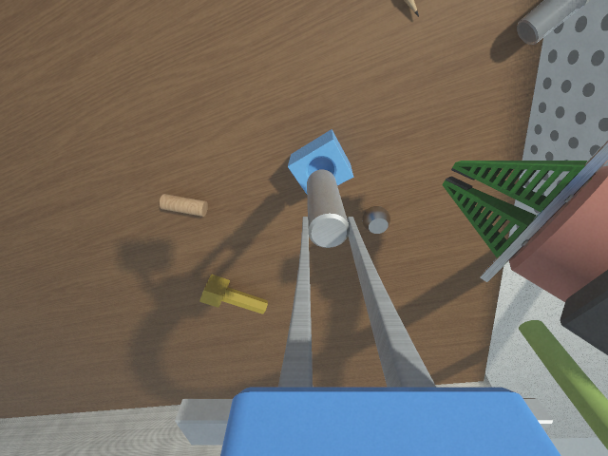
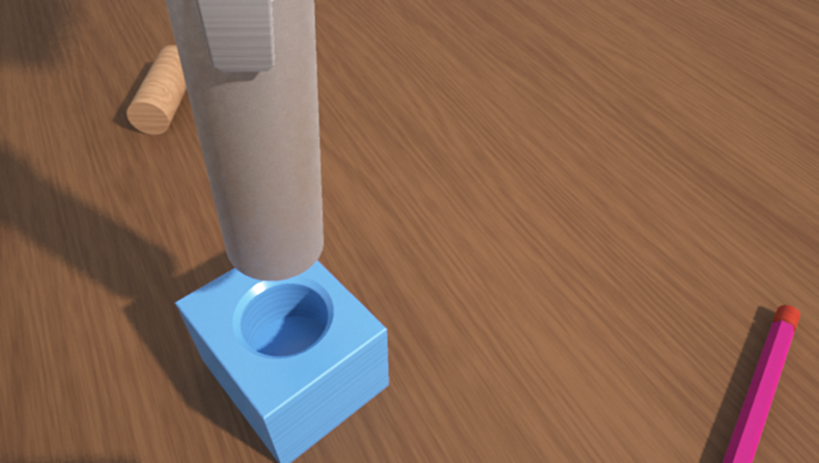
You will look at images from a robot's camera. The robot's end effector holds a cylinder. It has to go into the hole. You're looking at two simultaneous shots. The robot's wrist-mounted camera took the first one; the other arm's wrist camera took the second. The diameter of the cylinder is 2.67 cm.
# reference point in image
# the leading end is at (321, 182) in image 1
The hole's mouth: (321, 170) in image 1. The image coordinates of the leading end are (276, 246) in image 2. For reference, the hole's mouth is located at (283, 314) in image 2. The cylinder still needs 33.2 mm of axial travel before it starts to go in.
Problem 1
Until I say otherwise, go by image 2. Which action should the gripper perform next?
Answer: Tilt the cylinder's tail end 3° left and 4° away from the camera, pivoting on its leading end. Move the cylinder 2.6 mm left. Then slide it straight in.
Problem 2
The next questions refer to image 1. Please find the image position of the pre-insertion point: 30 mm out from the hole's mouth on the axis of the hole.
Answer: (321, 183)
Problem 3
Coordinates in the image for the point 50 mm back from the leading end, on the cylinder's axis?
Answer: (325, 208)
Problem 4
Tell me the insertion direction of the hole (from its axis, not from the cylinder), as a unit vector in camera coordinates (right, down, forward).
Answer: [0.05, -0.60, 0.80]
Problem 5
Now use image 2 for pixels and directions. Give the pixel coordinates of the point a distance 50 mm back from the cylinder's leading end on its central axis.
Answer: (256, 105)
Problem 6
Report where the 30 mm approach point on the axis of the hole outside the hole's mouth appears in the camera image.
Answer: (268, 255)
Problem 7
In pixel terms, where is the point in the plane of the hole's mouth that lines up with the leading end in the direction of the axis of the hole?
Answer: (292, 313)
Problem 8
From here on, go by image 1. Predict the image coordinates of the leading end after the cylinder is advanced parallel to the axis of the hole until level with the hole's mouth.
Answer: (321, 168)
